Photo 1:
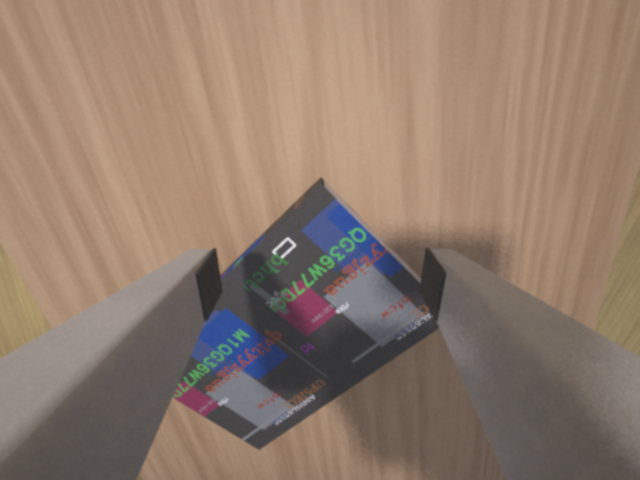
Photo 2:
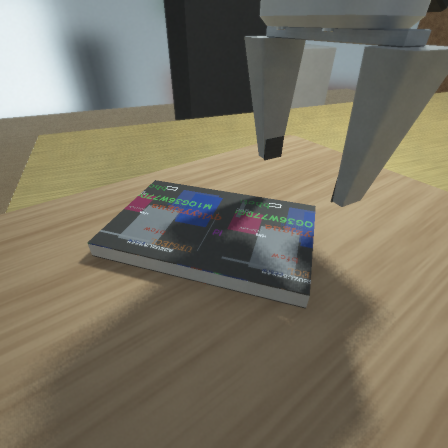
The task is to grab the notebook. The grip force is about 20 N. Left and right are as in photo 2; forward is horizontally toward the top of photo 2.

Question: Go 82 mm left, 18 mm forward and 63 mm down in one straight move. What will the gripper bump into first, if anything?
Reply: The notebook
